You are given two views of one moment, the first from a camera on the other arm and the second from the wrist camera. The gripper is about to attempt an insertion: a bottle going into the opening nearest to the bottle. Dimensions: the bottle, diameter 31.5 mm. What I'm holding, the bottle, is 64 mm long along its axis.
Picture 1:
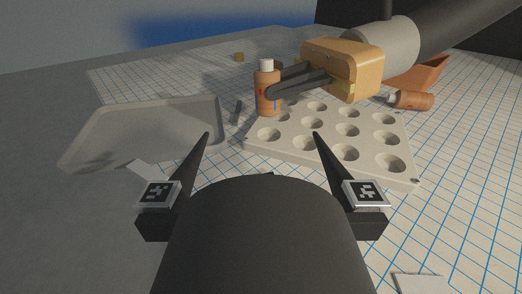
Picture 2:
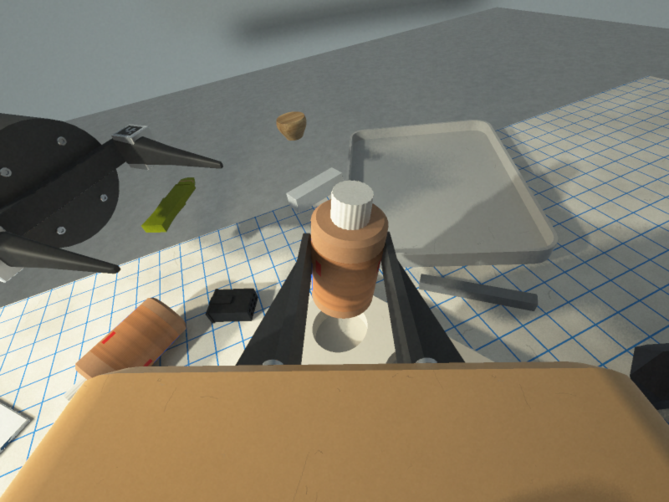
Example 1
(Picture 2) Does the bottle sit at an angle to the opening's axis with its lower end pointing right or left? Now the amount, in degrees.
10° left
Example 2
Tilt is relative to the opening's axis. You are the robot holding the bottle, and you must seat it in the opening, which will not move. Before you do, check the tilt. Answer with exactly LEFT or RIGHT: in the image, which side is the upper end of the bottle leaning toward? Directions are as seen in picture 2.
RIGHT
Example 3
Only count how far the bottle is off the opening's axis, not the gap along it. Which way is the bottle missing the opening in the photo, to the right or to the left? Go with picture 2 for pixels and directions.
It's missing it to the right.
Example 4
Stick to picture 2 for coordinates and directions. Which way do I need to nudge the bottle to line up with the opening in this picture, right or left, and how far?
Left, 5.1 mm
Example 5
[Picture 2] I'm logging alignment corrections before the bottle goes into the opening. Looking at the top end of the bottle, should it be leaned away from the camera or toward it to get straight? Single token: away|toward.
away
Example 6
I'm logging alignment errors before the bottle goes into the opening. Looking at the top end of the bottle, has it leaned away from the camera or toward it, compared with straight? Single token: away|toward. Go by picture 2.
toward
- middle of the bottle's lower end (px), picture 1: (268, 112)
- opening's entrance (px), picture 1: (269, 134)
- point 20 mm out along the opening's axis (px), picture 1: (269, 122)
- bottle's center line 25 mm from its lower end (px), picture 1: (267, 93)
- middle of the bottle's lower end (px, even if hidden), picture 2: (342, 294)
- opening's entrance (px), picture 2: (339, 326)
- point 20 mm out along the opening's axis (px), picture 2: (335, 307)
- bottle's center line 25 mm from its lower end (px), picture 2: (345, 262)
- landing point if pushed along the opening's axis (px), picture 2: (348, 324)
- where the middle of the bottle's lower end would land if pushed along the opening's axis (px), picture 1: (267, 132)
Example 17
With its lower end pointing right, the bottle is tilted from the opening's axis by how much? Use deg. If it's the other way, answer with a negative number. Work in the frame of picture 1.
3
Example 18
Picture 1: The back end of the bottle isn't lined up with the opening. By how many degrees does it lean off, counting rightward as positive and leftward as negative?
-3°
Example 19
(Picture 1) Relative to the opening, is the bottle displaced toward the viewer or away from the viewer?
Away from the viewer
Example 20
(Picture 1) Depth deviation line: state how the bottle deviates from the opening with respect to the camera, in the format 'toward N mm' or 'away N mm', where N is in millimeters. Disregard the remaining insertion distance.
away 4.7 mm
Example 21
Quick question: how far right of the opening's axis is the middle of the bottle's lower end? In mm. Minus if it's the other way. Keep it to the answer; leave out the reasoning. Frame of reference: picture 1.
-2.2
